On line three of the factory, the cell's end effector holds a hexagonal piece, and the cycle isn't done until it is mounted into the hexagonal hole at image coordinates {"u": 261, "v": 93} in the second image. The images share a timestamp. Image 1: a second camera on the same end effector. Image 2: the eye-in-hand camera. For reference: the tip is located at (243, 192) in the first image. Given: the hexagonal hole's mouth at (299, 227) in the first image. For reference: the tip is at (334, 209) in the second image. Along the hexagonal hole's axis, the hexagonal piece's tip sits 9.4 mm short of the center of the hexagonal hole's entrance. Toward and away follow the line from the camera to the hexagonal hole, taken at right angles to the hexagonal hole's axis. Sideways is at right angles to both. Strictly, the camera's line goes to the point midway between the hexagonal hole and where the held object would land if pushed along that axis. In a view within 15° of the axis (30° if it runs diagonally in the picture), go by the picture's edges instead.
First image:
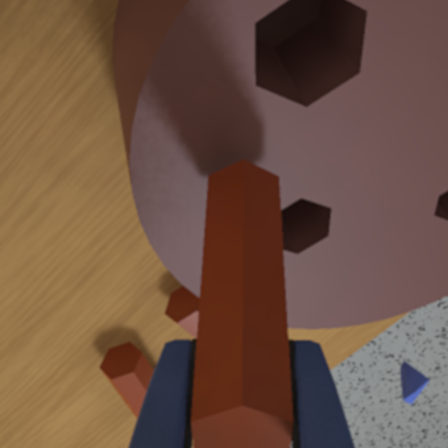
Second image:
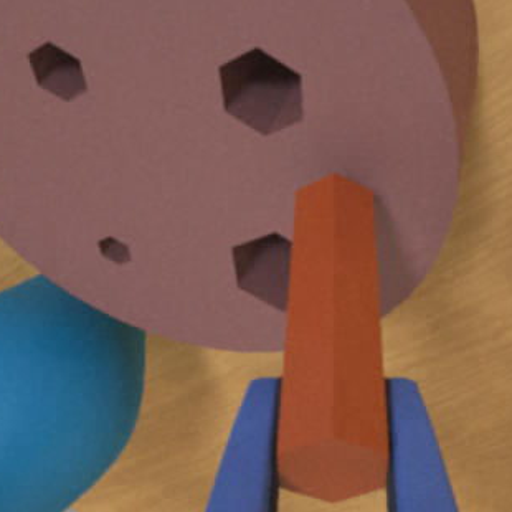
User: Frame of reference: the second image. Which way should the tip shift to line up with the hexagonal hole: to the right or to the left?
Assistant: Left

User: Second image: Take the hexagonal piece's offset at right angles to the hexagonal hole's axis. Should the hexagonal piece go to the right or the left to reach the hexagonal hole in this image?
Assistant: The left

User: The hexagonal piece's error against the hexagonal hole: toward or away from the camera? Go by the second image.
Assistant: Away

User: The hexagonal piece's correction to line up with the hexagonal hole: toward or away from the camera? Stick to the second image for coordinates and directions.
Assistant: Toward

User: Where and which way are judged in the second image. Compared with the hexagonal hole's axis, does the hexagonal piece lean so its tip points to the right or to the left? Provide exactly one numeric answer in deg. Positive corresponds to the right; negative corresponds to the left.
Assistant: -11

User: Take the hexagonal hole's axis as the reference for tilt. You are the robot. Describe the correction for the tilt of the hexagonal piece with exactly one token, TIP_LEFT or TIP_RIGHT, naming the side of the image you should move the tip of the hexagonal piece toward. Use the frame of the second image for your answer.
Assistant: TIP_RIGHT

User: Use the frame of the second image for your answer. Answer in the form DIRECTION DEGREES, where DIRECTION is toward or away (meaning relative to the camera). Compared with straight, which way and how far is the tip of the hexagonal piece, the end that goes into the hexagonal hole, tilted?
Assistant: away 5

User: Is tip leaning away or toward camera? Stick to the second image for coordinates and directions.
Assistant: away

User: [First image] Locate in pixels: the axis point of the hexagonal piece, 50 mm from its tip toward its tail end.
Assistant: (242, 333)

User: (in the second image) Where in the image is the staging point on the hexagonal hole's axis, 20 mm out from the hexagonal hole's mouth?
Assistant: (235, 137)

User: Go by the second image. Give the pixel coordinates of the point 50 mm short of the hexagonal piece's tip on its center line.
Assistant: (333, 360)

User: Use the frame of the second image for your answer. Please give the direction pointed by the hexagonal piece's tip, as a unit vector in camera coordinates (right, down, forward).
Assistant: [-0.01, -0.71, 0.70]

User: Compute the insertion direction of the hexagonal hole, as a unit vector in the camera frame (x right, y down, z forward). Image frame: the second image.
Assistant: [0.21, -0.70, 0.68]

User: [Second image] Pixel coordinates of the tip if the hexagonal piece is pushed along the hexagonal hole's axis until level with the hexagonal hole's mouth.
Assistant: (342, 187)

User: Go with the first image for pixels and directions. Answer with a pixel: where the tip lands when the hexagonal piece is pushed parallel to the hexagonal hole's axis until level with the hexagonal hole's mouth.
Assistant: (236, 172)
